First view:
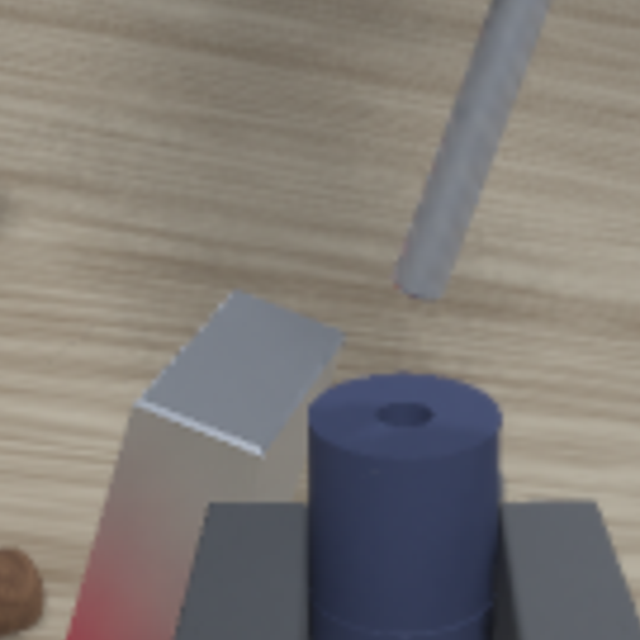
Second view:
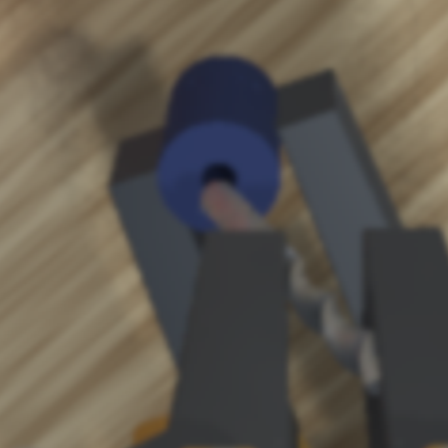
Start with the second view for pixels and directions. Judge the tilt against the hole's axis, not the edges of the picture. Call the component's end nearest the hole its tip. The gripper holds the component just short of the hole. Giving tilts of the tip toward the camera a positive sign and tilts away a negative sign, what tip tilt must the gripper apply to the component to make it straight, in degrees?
+10°

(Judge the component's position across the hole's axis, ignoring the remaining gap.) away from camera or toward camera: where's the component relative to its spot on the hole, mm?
toward camera, 2.0 mm

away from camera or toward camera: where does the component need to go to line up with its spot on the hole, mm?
away from camera, 2.0 mm

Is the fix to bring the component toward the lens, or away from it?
Away from the lens, 2.0 mm.

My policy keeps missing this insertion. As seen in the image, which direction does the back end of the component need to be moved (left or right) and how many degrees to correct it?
Left, 16 degrees
